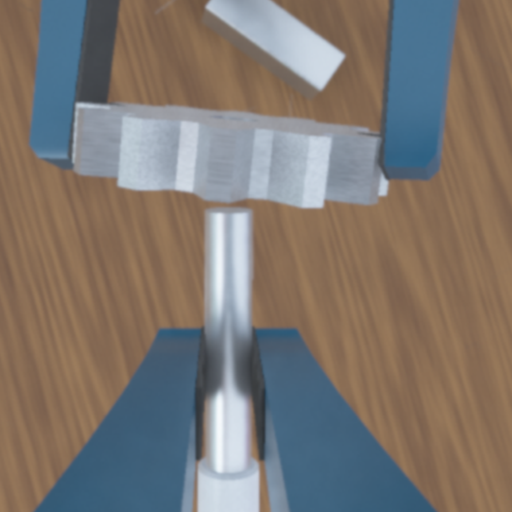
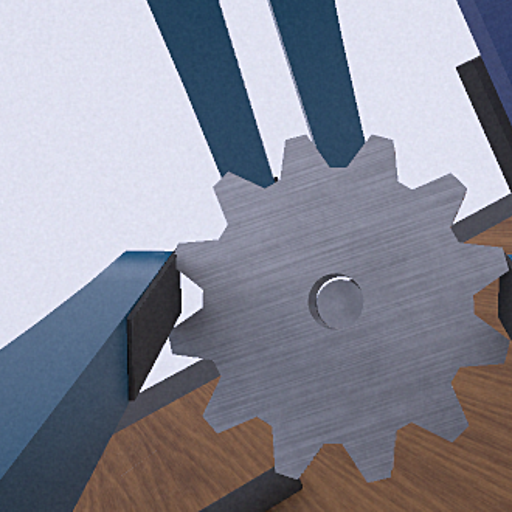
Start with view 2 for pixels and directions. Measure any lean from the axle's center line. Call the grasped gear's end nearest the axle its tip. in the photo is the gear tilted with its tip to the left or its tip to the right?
right
